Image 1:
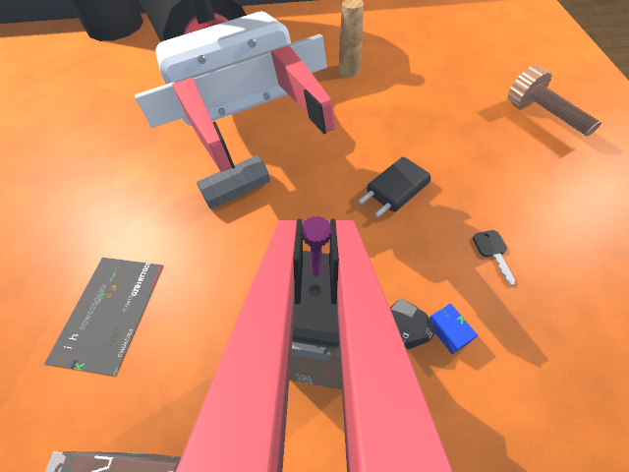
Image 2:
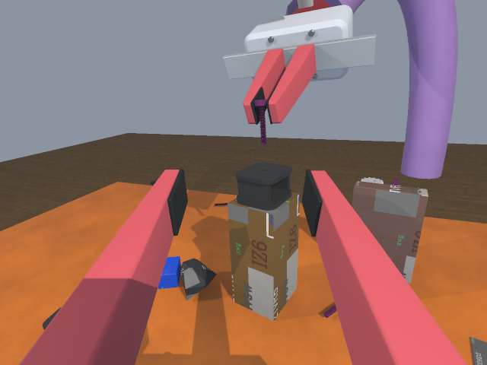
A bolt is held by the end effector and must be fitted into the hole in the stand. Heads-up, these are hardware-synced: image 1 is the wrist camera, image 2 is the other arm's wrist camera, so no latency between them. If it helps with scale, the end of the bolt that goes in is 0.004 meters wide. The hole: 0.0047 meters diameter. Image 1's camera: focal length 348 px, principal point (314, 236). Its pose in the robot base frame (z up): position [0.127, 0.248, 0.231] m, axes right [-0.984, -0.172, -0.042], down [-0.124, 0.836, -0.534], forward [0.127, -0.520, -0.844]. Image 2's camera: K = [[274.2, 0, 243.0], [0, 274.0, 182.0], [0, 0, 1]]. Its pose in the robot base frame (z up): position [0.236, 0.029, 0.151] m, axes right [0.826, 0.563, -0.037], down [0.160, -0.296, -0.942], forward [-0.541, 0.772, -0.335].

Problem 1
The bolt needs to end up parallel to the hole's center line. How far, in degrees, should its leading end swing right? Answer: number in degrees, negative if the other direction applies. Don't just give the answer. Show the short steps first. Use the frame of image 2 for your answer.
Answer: Leading end at (263, 144)
20 mm back along its center line: (262, 114)
If it were straight, that would be at (263, 114)
The difference has a component of 1.3 px left
At about 1.51 px/mm, that's 1.3 / 1.51 = 0.9 mm
Its tail end leans asin(0.9 / 20) = 3° that way, so its leading end points right
Answer: -3
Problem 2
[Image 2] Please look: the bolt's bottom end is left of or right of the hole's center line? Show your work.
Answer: Leading end at (263, 144), hole at (265, 169)
Gap along the axis ≈ 18.3 mm
Pushed straight in, it lands at (264, 169)
Its miss has a component of 1.4 px left
Scale that way ≈ 1.41 px/mm
Offset = 1.4 / 1.41 = 1.0 mm
Answer: left
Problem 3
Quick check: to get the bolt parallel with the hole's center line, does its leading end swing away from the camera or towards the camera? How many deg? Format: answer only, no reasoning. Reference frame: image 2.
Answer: 0°
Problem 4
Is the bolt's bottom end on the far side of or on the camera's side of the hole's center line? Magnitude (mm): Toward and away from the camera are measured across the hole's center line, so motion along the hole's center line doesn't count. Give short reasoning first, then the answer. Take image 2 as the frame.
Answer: Image 2: leading end at (263, 144), hole at (265, 169)
Image 1: leading end at (316, 271), hole at (315, 291)
Let g be the gap along the axis, d the offset away from image 2's camera, and s the offset to the right in image 2
s ≈ -1.0 mm
In image 2 it looks 17.6 mm out along the axis: 0.96 g + 0.29 d = 17.6
In image 1 it looks 7.1 mm out along the axis: 0.4 g - 0.89 d - 0.24 s = 7.1
Solving: g = 18.2 mm, d = 0.5 mm
Answer: far side, 0.5 mm
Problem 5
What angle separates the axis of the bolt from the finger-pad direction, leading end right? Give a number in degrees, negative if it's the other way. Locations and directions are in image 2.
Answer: 0
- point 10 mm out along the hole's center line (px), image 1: (314, 281)
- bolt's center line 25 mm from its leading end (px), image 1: (316, 236)
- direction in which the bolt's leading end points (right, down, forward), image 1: [0.00, 0.54, 0.84]
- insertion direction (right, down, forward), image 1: [0.04, 0.53, 0.84]
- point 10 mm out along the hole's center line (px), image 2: (265, 156)
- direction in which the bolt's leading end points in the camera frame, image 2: [0.08, 0.94, 0.33]
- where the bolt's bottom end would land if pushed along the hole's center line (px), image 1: (317, 291)
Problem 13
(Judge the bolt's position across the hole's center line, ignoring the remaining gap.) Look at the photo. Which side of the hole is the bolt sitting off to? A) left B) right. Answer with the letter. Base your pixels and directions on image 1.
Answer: B
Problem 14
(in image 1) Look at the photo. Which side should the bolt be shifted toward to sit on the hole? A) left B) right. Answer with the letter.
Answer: A
